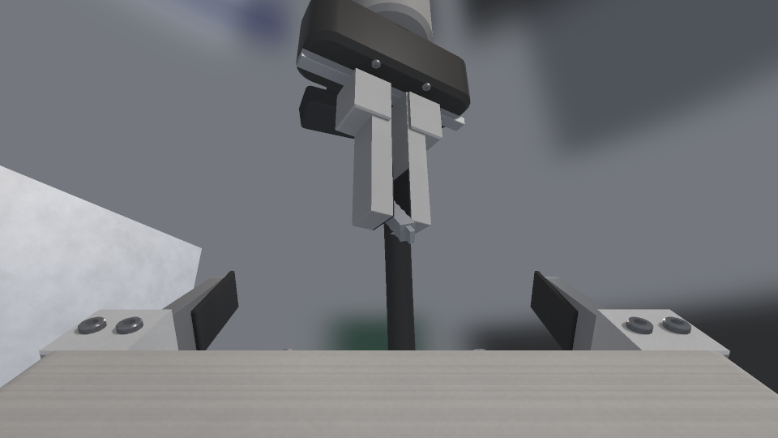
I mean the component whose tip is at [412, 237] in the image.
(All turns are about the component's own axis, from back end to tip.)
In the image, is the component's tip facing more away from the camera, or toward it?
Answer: toward

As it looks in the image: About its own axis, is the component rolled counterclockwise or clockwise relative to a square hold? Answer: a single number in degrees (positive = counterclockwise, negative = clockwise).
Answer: 23

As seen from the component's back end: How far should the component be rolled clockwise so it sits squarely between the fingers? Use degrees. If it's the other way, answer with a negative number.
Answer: -23
